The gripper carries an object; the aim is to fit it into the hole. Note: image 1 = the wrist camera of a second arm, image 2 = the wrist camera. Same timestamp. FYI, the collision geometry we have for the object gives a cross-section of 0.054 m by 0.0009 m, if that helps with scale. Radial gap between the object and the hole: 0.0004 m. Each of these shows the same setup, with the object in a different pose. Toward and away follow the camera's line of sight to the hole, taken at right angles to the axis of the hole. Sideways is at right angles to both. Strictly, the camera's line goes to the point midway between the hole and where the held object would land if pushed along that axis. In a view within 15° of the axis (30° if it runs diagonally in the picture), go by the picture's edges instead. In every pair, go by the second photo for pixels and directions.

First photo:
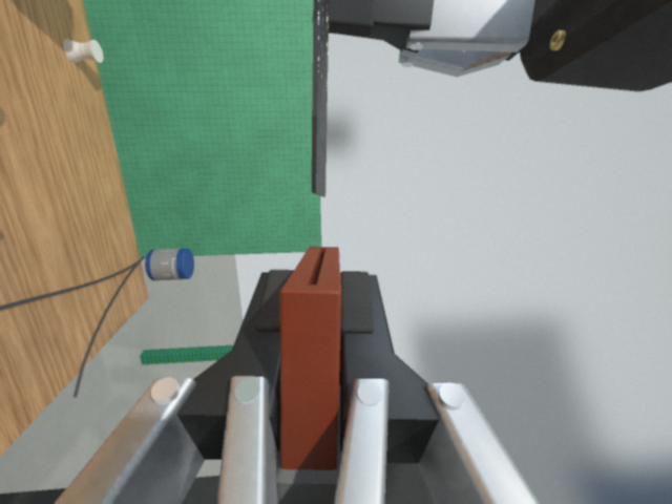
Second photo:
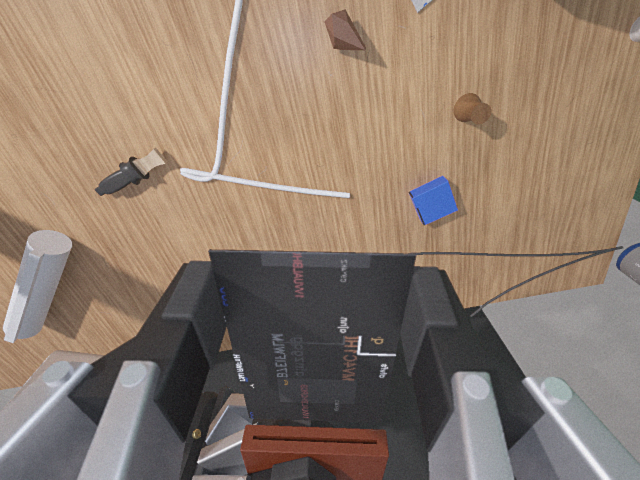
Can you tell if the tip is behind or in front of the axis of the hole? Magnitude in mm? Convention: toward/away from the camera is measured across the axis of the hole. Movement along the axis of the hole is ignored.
0 mm
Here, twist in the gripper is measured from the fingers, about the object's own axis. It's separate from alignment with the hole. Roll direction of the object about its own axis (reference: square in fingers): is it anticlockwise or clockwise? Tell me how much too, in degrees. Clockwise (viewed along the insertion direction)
0.0°

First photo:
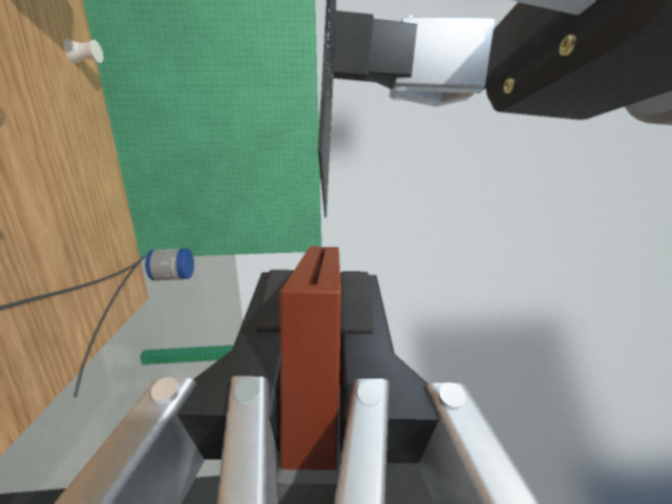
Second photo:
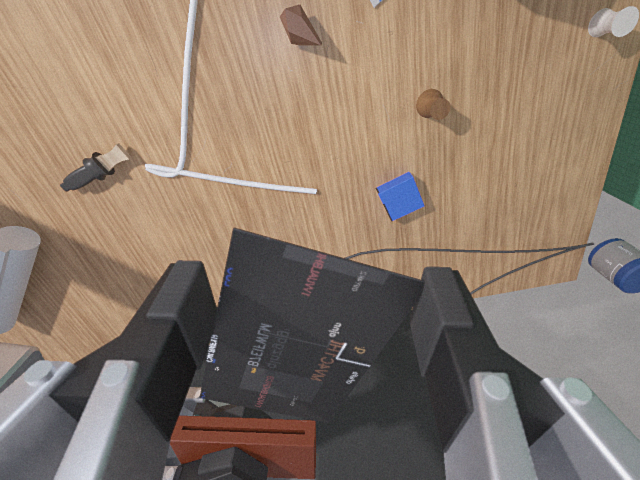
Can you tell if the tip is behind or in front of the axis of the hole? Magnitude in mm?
5 mm in front
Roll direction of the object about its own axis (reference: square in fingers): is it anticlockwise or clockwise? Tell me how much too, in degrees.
0.2° clockwise

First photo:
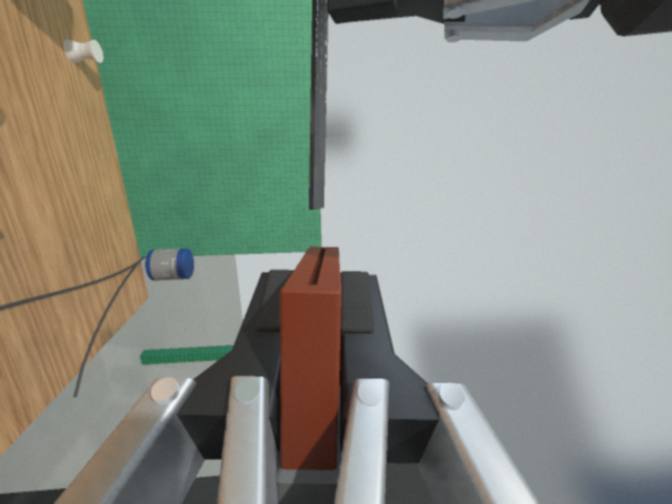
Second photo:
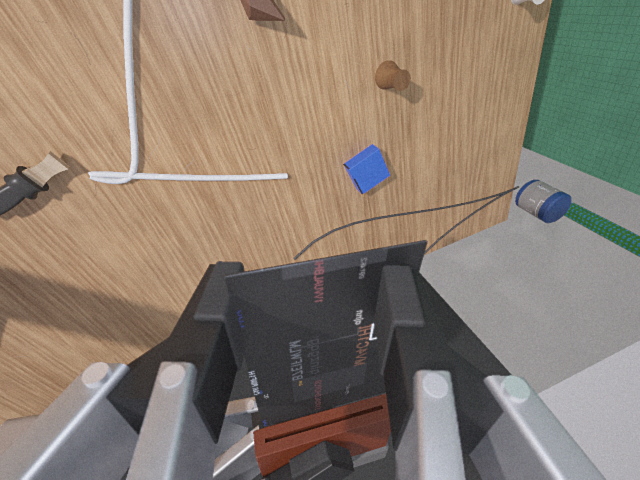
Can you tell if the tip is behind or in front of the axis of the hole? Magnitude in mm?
0 mm
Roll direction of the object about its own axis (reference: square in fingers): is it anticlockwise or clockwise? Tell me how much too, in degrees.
17.1° anticlockwise
